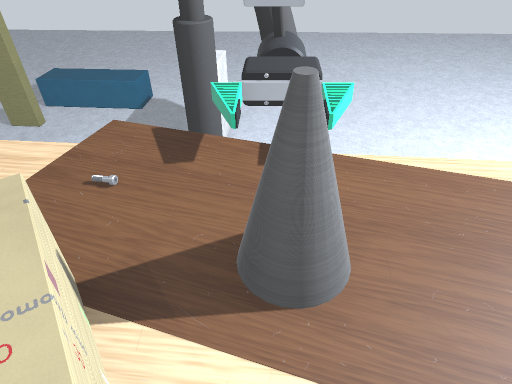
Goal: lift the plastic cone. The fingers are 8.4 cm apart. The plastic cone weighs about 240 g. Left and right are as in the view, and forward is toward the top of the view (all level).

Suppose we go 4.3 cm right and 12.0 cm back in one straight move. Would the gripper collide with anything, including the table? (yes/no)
yes
